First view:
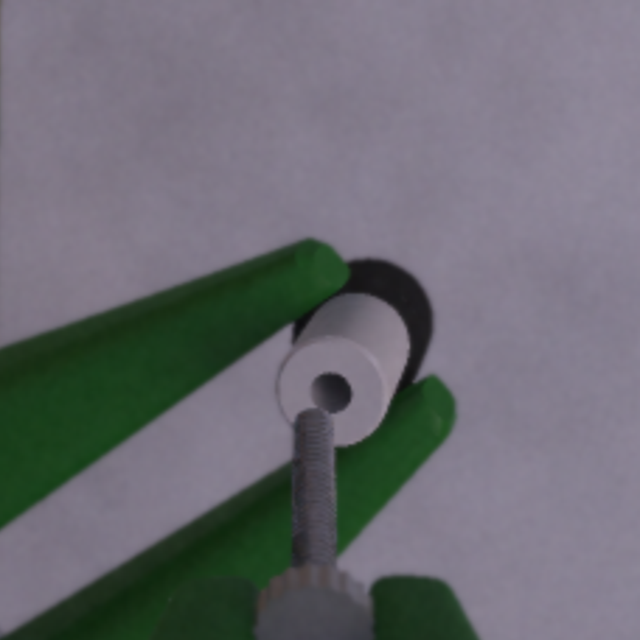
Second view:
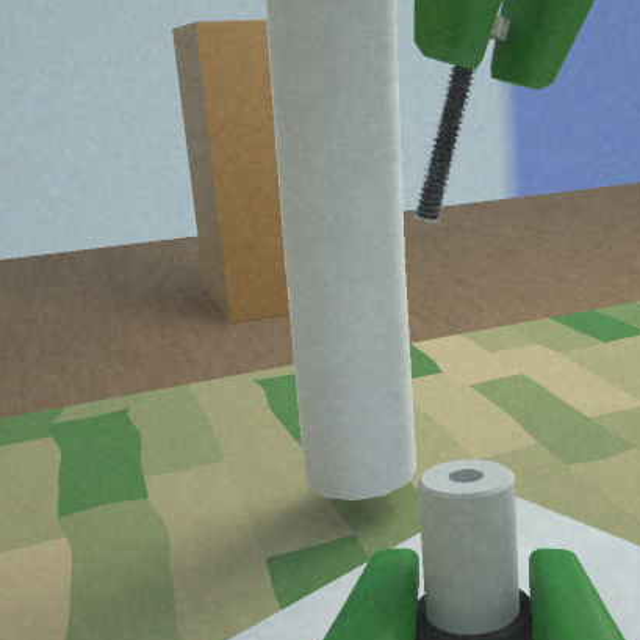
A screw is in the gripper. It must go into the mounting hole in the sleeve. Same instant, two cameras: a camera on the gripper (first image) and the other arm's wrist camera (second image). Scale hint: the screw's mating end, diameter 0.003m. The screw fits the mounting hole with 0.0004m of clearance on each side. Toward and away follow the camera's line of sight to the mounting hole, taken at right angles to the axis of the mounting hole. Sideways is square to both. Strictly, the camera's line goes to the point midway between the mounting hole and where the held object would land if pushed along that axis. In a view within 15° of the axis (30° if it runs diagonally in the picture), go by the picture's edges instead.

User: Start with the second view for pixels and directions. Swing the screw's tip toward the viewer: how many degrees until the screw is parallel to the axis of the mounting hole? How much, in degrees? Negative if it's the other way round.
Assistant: 1

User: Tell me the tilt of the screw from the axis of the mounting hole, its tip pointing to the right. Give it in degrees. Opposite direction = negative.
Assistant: -17

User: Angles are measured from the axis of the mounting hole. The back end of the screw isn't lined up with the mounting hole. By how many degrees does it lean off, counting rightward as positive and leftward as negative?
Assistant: +17°

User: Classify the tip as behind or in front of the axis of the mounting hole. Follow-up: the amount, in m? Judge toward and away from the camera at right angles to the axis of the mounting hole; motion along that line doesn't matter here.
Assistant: Behind, 0.0069 m

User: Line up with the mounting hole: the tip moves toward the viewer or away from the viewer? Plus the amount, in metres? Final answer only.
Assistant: Toward, 0.0069 m
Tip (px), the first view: (313, 423)
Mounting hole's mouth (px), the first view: (330, 392)
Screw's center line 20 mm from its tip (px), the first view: (314, 607)
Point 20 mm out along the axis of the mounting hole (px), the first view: (286, 474)
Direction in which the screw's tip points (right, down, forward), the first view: [-0.01, -0.38, 0.93]
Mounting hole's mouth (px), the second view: (465, 475)
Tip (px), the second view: (426, 219)
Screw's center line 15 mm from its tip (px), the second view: (460, 82)
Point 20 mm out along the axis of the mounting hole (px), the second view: (456, 290)
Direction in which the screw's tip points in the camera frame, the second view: [-0.25, 0.95, 0.18]
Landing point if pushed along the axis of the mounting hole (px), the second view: (439, 454)
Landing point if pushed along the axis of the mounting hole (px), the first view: (368, 322)
